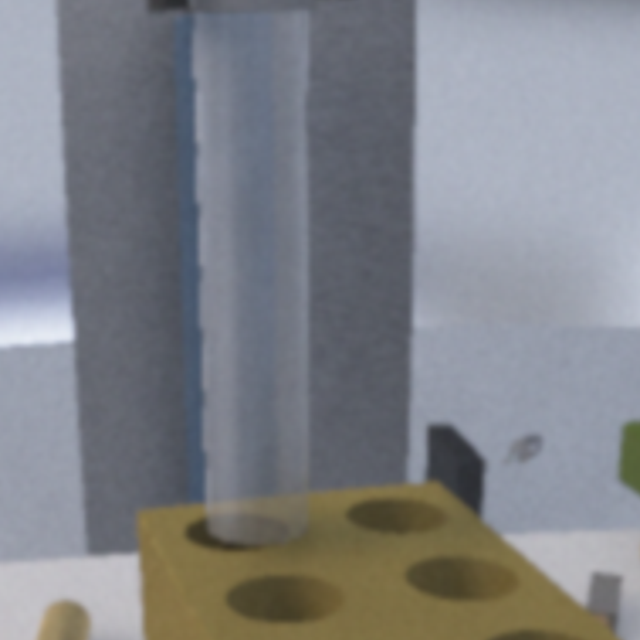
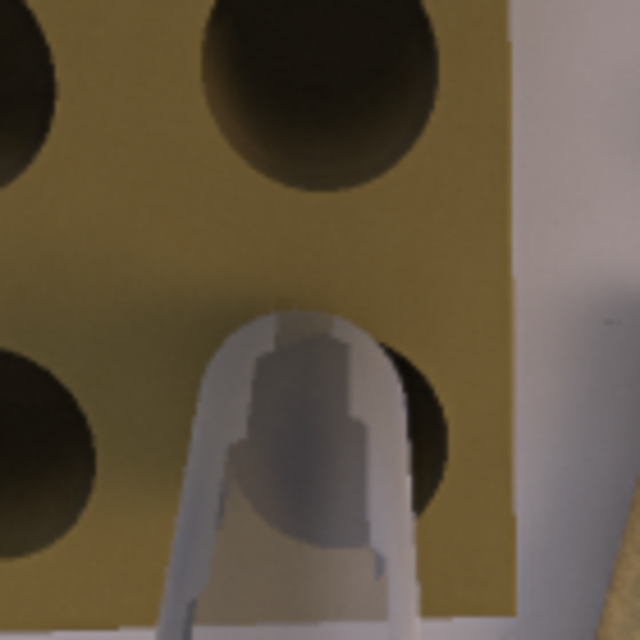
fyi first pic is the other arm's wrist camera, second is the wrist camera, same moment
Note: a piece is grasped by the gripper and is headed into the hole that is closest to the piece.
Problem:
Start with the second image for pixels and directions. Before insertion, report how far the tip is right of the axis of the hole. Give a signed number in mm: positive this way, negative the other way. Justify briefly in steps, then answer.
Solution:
Tip at (302, 412), hole at (339, 444)
Gap along the axis ≈ 1.6 mm
Pushed straight in, it lands at (302, 408)
Its miss has a component of 37.7 px left
Scale that way ≈ 8.52 px/mm
Offset = 37.7 / 8.52 = 4.4 mm
Answer: -4.4

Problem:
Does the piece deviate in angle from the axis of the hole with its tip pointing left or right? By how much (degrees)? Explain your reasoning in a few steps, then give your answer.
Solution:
Tip at (302, 412)
50 mm back along its center line: (293, 566)
If it were straight, that would be at (293, 566)
The difference has a component of 0.0 px right
At about 10.16 px/mm, that's 0.0 / 10.16 = 0.0 mm
Its rear end leans asin(0.0 / 50) = 0° that way
Answer: 0°

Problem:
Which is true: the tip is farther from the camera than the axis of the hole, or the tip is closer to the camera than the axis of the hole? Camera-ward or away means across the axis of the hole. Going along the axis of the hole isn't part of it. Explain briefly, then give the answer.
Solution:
The second image: tip at (302, 412), hole at (339, 444)
The first image: tip at (257, 529), hole at (237, 531)
Let g be the gap along the axis, d the offset away from the second image's camera, and s the offset to the right in the second image
s ≈ -4.4 mm
In the second image it looks -3.5 mm out along the axis: 0.31 g + 0.95 d + 0.02 s = -3.5
In the first image it looks 0.3 mm out along the axis: 0.93 g + 0.35 d - 0.06 s = 0.3
Solving: g = 1.6 mm, d = -4.1 mm
Answer: closer
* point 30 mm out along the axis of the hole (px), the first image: (234, 412)
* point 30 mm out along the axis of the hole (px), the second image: (337, 532)
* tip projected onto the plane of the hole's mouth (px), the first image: (257, 535)

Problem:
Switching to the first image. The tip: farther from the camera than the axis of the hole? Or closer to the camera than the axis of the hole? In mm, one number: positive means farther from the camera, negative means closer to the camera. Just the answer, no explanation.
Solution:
-3.3

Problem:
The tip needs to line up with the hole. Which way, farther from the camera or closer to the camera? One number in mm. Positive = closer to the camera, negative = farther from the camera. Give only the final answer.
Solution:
-3.3
